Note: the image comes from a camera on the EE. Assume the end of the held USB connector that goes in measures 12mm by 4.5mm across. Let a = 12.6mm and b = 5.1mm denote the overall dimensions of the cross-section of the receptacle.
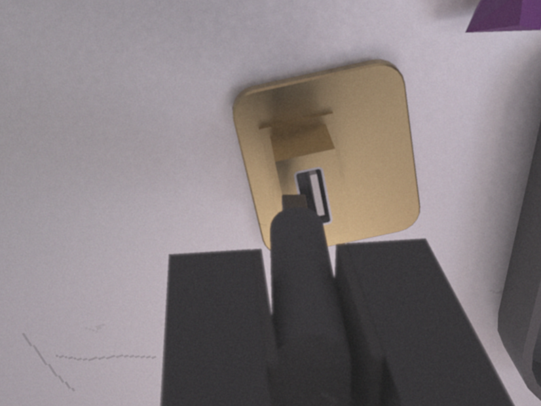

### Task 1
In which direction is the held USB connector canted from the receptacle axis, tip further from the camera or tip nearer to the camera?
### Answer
Further
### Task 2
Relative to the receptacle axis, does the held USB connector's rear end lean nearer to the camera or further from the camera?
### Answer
Nearer
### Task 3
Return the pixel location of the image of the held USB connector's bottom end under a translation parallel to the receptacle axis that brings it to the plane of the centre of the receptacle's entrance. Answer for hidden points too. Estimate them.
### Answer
[289, 202]
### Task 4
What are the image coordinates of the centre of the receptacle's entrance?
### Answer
[313, 198]
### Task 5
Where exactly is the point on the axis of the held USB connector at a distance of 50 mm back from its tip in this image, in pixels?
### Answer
[312, 390]
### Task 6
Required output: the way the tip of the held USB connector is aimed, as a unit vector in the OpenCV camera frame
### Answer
[0.00, -0.33, 0.94]
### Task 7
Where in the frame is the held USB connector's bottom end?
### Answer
[293, 222]
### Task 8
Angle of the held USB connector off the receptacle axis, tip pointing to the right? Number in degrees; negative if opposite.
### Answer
2
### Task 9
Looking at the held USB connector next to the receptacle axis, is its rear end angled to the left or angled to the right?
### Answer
Left
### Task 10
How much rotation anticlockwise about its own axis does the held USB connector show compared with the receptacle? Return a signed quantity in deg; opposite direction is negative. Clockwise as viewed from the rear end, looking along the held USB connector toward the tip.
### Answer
-11
